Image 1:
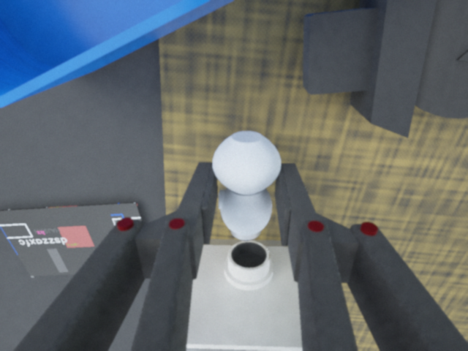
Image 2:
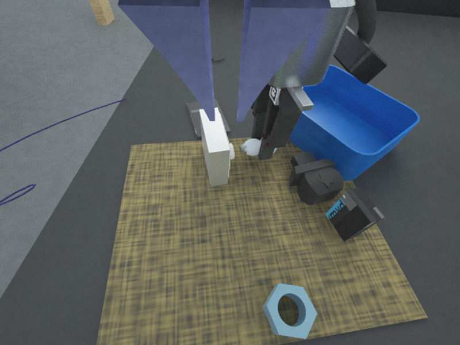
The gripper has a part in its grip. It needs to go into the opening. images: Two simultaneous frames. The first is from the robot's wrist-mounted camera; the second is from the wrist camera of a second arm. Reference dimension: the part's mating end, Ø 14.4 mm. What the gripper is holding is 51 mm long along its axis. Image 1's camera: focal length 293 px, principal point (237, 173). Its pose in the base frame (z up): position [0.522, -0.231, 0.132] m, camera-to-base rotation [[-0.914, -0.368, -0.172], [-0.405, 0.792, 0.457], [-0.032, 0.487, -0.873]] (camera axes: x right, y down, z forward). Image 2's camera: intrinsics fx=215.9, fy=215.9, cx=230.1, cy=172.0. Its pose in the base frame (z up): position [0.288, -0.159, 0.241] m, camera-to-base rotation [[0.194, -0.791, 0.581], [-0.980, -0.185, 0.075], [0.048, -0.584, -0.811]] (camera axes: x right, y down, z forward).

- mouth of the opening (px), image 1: (248, 254)
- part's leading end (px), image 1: (245, 236)
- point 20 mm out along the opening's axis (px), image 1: (249, 222)
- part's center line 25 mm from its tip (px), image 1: (246, 191)
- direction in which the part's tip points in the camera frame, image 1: [0.00, 0.87, 0.49]
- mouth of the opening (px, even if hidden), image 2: (232, 151)
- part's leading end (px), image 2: (240, 148)
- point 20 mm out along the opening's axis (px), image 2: (247, 149)
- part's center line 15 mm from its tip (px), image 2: (251, 147)
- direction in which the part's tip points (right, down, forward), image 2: [-0.97, 0.15, -0.17]
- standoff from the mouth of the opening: 12 mm
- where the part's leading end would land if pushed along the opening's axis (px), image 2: (232, 150)
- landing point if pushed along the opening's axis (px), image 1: (245, 254)
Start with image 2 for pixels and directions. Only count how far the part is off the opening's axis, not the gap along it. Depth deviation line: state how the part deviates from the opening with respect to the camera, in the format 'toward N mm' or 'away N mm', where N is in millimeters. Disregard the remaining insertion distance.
away 1 mm
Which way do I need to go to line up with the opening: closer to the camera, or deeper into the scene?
Closer to the camera.
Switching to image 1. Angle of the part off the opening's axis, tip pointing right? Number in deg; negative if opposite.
0
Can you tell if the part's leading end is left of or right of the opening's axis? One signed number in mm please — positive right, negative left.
-2
